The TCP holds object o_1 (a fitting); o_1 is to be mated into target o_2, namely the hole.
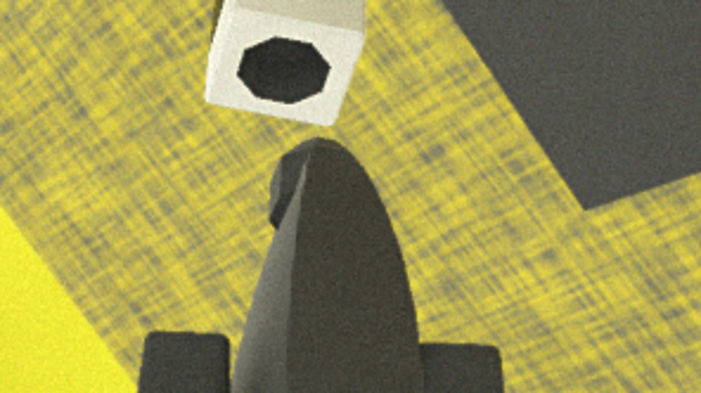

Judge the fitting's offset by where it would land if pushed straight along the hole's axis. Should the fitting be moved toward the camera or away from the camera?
toward the camera

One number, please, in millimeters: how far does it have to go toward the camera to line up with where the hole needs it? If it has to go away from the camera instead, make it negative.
+0.9 mm

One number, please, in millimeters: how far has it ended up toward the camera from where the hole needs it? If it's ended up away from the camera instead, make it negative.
-0.9 mm

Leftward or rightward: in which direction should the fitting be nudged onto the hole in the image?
Leftward

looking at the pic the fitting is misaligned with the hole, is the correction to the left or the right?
to the left

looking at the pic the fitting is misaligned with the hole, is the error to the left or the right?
to the right
